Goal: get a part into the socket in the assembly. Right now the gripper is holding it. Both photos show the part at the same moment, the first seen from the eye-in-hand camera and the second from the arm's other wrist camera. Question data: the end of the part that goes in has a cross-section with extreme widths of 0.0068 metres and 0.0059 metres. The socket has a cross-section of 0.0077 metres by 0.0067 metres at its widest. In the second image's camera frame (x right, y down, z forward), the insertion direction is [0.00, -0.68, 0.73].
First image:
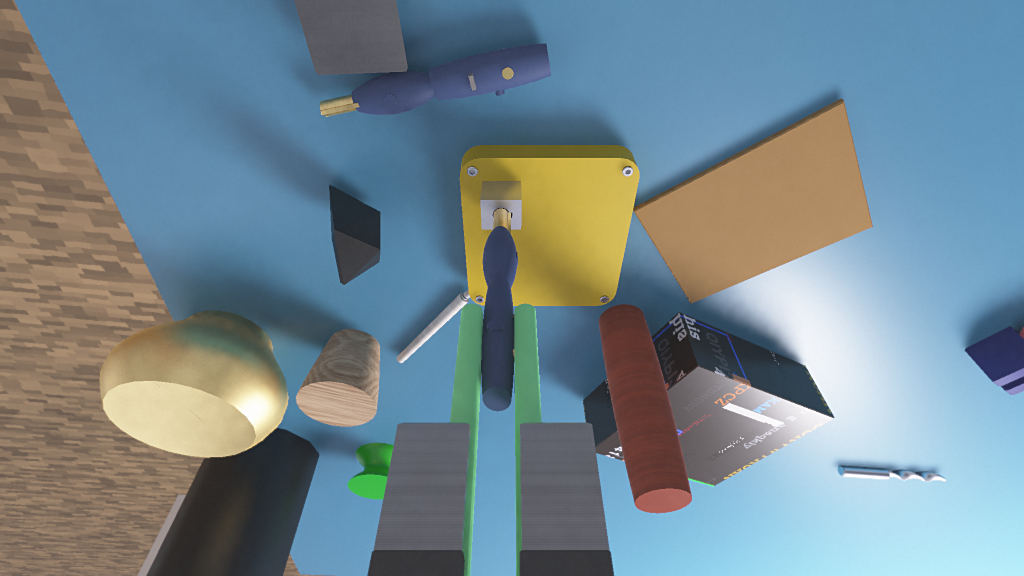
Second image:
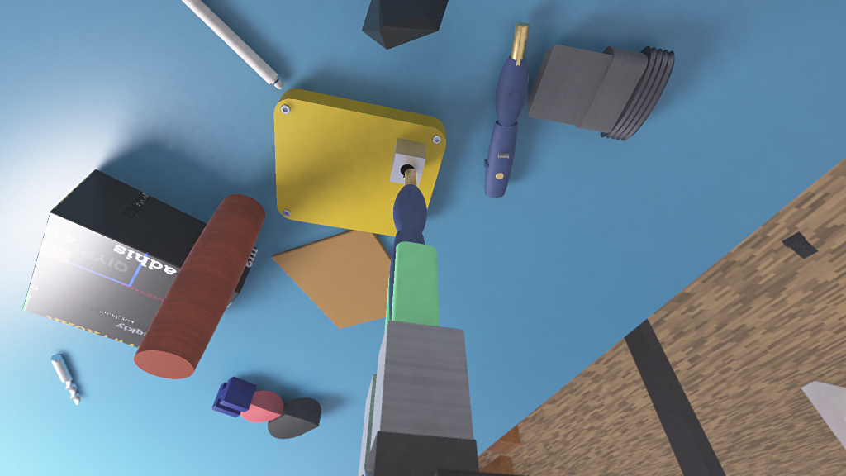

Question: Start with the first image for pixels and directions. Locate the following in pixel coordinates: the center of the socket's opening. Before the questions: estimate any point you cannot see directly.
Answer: [501, 215]

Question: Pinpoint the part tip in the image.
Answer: [501, 214]

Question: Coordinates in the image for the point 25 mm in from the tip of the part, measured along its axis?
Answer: [500, 253]

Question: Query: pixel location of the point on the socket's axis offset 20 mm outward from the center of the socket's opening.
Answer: [500, 245]

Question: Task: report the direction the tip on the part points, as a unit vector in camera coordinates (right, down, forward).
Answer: [0.00, -0.67, 0.74]

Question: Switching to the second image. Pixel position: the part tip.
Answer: [410, 173]

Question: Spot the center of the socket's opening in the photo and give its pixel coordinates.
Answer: [407, 170]

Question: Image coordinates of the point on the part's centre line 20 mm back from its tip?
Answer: [410, 199]

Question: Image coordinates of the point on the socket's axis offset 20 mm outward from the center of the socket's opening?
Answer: [406, 195]

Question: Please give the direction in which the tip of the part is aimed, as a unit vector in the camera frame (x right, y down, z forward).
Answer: [-0.01, -0.68, 0.73]

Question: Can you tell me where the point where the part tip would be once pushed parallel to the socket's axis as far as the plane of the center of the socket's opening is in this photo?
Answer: [411, 171]

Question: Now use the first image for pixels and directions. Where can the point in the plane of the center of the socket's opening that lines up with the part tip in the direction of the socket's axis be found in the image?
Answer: [501, 211]

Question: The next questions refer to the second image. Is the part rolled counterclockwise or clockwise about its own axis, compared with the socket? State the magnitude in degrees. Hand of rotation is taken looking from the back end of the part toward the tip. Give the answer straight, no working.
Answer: 3° counterclockwise
